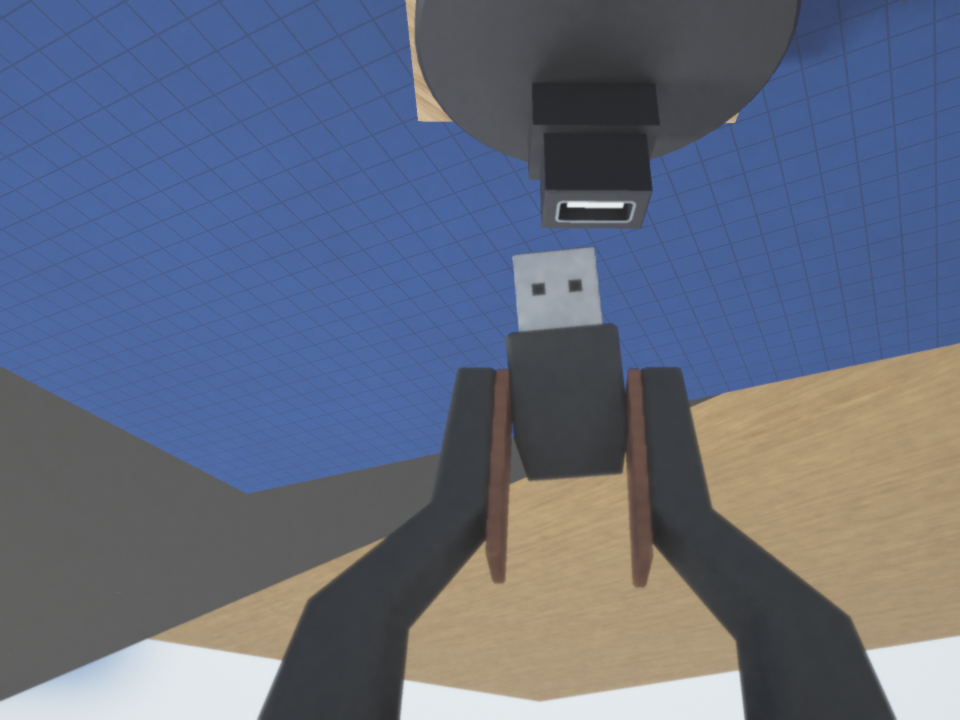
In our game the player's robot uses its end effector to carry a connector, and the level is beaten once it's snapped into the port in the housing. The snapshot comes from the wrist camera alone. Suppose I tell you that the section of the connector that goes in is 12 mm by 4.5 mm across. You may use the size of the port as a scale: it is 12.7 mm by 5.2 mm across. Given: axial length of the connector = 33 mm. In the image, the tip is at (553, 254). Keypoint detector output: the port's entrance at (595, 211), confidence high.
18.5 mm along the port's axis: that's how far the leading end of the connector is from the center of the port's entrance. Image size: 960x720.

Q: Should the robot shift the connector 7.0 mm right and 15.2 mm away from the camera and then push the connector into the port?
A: Not yet. Tilt the connector's rear end 3° left and 16° toward the camera, pivoting on its tip. Turn it 6° clockwise, as seen from its rear end. Then make that move, and slide it straight in.
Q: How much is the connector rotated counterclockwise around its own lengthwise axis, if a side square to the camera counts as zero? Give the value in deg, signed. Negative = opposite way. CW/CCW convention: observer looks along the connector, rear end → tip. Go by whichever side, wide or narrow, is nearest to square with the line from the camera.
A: -1
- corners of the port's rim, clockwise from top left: (560, 202), (633, 202), (628, 221), (557, 220)
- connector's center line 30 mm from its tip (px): (572, 457)
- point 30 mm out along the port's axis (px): (605, 366)
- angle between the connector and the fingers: 25°
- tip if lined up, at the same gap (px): (601, 303)
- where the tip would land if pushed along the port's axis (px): (549, 156)
